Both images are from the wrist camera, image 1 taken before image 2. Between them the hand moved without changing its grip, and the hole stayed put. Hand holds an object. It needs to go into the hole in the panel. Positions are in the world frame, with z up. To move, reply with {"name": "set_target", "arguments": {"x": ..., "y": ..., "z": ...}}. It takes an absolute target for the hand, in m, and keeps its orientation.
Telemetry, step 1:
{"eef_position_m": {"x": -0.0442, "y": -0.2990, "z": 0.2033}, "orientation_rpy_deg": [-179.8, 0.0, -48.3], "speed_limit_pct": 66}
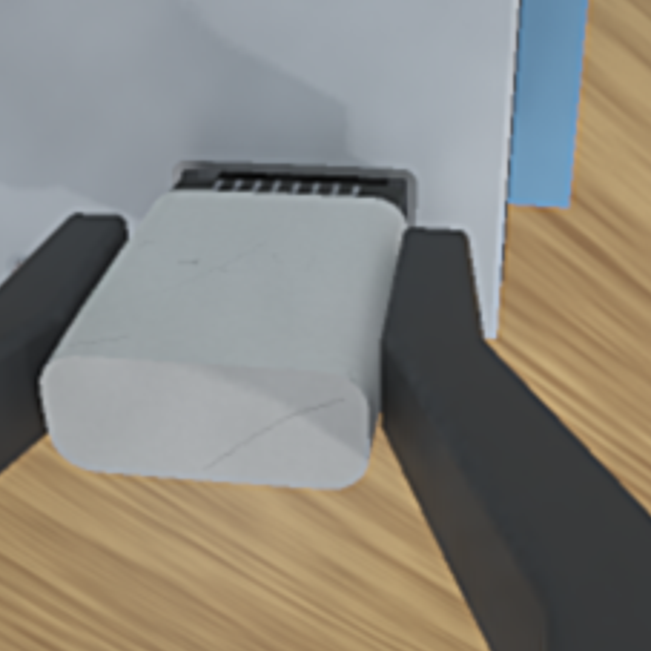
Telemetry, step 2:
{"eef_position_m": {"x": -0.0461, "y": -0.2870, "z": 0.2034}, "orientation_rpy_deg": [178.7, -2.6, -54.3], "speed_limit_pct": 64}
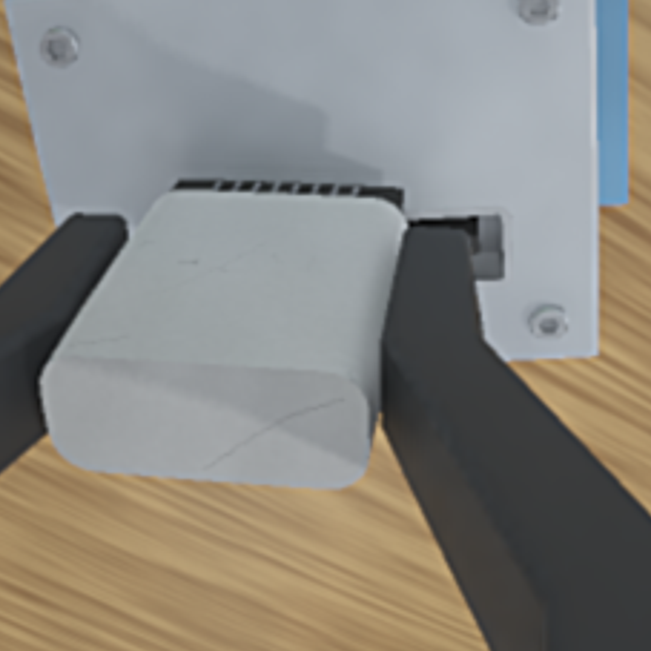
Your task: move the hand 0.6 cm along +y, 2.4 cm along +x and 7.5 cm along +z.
{"name": "set_target", "arguments": {"x": -0.0221, "y": -0.2810, "z": 0.2784}}
